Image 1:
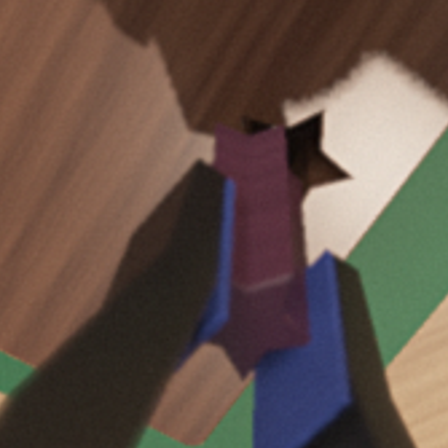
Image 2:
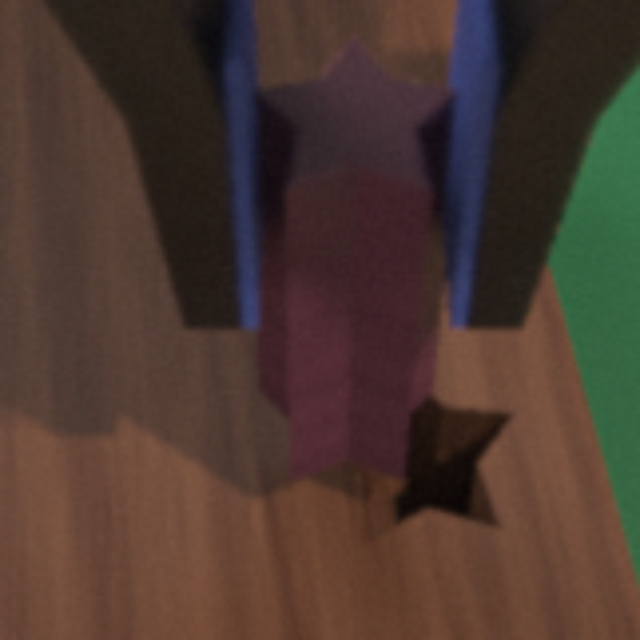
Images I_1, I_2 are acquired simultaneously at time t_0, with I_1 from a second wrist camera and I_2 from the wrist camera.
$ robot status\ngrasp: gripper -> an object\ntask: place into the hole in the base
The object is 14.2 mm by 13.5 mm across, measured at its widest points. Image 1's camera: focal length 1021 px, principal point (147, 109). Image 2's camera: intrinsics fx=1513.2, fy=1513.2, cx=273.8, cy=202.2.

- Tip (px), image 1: (247, 163)
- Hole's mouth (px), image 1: (286, 163)
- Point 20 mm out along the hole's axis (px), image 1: (289, 238)
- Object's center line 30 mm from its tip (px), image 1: (246, 291)
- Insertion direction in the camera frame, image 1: [0.10, -0.40, 0.91]
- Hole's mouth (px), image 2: (416, 452)
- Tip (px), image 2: (345, 417)
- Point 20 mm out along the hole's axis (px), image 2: (430, 315)
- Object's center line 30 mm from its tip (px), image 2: (354, 174)
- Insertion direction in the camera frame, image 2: [0.02, 0.63, 0.77]
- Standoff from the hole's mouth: 7 mm
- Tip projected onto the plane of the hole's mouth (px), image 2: (344, 458)
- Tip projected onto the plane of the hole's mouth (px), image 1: (248, 142)
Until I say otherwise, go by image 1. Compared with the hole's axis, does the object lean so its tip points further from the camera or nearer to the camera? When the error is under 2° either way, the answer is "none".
none
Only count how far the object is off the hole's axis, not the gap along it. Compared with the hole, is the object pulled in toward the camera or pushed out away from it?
Pulled in
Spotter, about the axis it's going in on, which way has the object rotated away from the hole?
Clockwise
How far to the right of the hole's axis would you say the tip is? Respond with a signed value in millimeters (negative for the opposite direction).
-5
